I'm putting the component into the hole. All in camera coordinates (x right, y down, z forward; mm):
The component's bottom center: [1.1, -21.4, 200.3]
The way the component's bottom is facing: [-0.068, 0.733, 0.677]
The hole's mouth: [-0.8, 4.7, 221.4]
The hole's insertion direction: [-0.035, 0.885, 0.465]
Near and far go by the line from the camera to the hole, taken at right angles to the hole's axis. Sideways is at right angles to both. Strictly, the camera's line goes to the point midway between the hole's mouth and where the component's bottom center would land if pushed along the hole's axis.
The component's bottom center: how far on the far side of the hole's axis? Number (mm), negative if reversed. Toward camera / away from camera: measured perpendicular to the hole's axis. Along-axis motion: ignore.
-7
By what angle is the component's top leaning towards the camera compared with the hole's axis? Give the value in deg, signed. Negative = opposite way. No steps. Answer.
+15
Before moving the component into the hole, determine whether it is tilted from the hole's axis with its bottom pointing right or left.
Left
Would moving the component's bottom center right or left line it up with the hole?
Left
